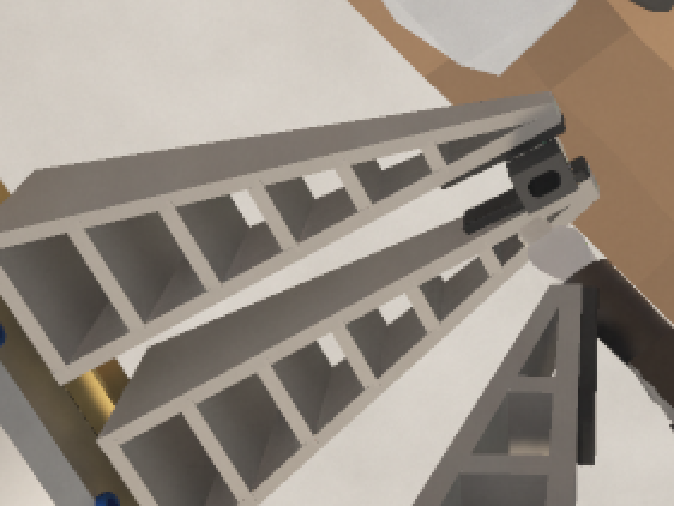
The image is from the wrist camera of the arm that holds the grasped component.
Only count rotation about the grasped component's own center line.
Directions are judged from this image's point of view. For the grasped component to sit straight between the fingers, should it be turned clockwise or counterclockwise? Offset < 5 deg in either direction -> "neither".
clockwise

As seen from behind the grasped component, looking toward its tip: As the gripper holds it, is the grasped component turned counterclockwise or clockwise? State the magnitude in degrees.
counterclockwise, 31.8 deg

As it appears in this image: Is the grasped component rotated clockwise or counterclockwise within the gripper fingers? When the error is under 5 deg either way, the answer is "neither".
counterclockwise
